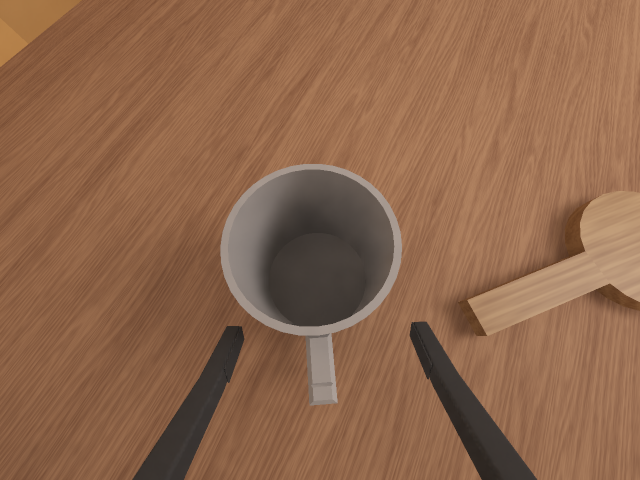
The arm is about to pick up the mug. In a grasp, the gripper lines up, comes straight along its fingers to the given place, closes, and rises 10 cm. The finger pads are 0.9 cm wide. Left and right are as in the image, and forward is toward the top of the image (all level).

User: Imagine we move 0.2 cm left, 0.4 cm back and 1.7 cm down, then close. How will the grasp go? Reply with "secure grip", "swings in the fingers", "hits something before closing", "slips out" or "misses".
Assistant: secure grip

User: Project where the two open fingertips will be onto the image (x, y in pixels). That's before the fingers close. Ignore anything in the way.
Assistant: [247, 339] and [398, 336]
